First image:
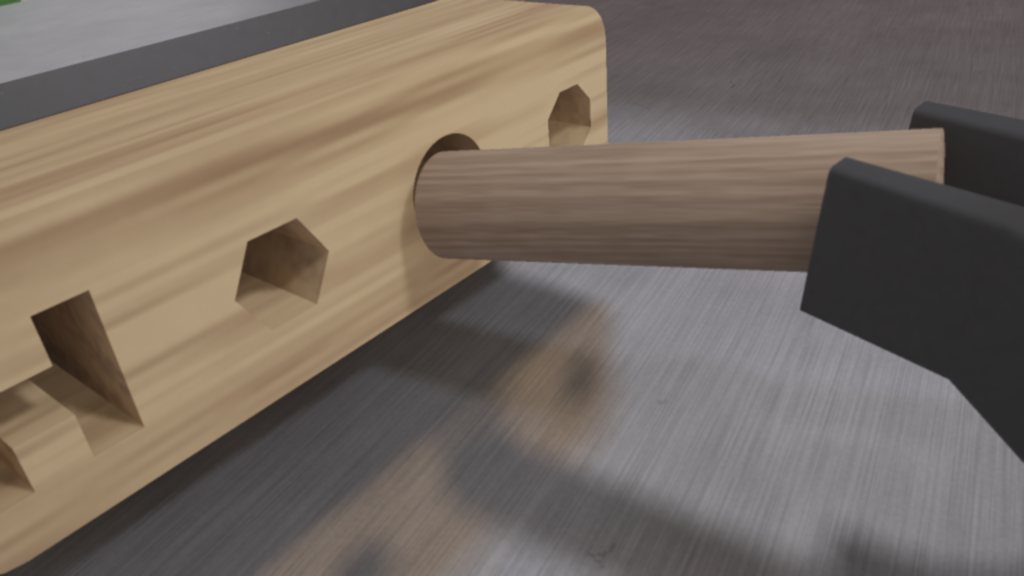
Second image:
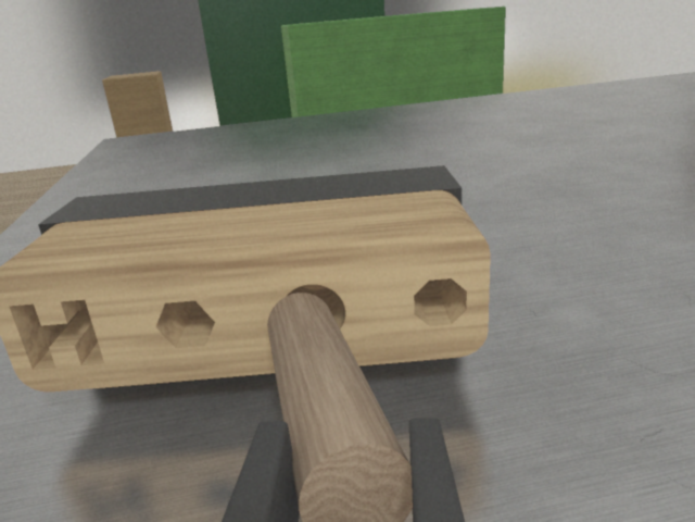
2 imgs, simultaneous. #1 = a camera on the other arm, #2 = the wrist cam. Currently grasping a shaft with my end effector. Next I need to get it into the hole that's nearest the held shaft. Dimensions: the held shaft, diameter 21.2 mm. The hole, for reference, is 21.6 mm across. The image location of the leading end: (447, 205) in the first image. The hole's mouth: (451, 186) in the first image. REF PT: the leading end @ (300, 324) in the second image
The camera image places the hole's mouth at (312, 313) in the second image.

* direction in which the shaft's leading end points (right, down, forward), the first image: [-0.86, -0.05, 0.51]

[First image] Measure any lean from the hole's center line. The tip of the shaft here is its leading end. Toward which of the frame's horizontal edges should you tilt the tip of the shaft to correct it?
Toward the top edge

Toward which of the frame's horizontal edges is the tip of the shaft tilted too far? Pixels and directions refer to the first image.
Toward the bottom edge
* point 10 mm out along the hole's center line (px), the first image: (488, 196)
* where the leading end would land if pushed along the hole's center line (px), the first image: (438, 202)
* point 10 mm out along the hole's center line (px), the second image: (312, 329)
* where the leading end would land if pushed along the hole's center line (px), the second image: (300, 320)
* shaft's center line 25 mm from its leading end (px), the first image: (559, 204)

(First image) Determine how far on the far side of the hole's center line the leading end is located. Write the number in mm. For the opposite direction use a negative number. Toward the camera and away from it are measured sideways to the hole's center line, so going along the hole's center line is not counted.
-3

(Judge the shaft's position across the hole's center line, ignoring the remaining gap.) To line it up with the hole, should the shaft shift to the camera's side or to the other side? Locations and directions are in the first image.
the other side

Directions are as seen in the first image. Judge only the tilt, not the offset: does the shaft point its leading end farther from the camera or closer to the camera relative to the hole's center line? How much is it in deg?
5° closer
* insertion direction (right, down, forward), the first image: [-0.78, -0.26, 0.57]
